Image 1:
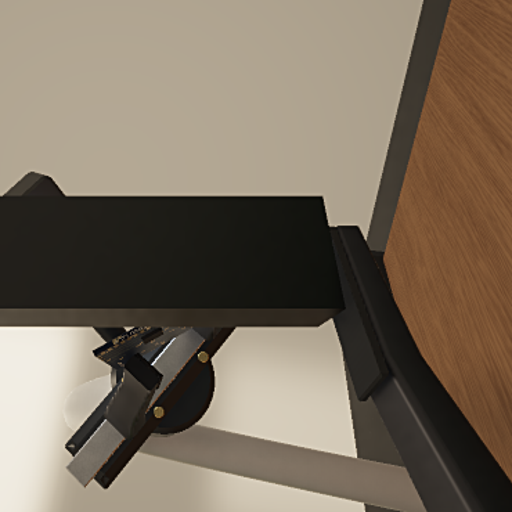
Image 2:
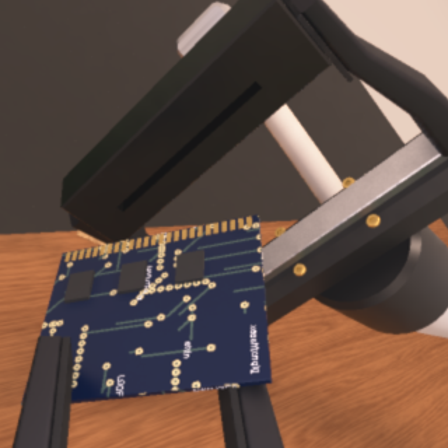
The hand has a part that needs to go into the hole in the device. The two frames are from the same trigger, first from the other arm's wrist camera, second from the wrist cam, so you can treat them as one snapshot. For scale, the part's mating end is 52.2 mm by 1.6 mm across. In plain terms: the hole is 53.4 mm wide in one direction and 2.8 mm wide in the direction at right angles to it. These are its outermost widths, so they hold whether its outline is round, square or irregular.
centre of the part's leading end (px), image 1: [178, 306]
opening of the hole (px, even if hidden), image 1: [138, 282]
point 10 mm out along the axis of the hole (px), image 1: [136, 294]
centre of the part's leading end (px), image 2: [155, 236]
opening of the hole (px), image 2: [183, 152]
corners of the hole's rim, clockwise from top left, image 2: [116, 207], [255, 80], [262, 87], [123, 212]
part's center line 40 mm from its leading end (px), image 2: [140, 368]
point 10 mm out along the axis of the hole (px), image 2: [187, 171]
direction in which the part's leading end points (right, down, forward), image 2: [0.10, -0.73, 0.68]
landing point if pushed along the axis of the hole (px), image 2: [148, 176]
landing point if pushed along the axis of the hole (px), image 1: [192, 274]

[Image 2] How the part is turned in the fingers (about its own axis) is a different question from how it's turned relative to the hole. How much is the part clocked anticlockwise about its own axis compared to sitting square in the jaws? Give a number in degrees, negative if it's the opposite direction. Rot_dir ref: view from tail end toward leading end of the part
21

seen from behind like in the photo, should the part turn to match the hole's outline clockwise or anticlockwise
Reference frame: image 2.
anticlockwise

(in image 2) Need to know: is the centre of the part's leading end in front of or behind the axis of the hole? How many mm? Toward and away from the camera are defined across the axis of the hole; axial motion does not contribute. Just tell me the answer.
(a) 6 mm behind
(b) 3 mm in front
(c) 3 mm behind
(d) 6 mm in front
a

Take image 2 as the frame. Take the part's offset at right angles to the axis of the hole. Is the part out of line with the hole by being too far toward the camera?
No

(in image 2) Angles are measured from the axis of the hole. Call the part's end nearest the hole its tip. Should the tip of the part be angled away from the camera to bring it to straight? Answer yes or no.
yes

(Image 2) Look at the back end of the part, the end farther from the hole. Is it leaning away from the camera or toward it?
Away

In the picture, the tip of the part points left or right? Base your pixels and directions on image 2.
right
